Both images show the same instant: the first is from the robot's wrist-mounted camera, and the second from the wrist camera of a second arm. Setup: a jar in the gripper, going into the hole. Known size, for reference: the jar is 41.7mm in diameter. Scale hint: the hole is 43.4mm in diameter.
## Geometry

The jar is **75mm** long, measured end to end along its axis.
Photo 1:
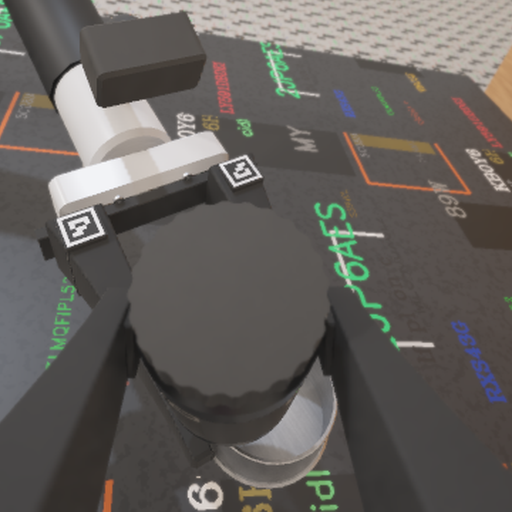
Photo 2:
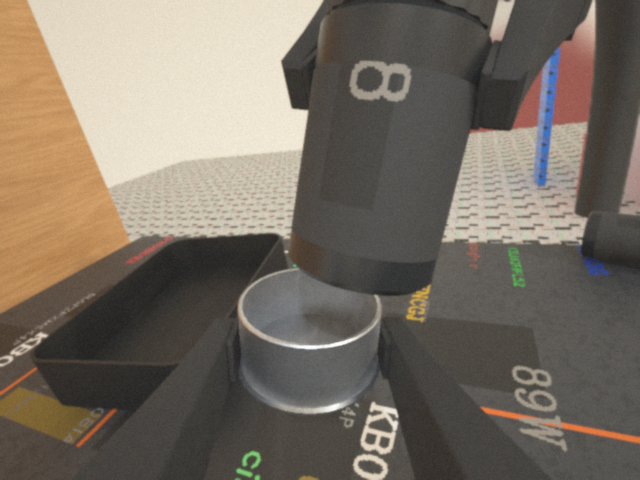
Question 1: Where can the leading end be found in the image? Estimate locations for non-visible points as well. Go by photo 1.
(230, 373)
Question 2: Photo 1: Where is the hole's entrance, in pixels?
(271, 389)
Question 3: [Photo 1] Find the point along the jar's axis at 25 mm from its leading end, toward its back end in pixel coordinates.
(230, 353)
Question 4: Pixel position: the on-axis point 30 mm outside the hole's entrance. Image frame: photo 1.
(282, 349)
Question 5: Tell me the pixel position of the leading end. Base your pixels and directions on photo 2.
(357, 268)
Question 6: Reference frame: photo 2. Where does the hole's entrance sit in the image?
(310, 299)
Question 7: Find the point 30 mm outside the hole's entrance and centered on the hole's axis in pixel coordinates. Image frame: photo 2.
(311, 211)
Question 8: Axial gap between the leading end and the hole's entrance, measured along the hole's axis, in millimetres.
14.8 mm
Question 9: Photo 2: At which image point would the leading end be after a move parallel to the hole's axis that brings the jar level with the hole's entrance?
(354, 311)
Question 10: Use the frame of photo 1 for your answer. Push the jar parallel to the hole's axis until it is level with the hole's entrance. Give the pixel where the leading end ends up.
(227, 391)
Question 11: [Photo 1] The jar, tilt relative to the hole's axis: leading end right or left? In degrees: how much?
1° right
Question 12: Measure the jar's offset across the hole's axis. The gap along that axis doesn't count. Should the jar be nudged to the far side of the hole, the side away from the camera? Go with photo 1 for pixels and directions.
Yes
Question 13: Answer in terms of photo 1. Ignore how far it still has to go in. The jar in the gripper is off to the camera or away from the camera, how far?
To the camera, 4.4 mm.
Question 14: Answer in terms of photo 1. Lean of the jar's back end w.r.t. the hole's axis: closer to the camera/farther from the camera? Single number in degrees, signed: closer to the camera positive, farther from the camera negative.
12
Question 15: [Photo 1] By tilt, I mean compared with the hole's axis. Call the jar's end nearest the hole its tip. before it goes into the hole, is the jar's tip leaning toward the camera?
no
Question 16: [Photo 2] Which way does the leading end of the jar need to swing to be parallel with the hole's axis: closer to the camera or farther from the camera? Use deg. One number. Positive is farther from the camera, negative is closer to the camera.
9
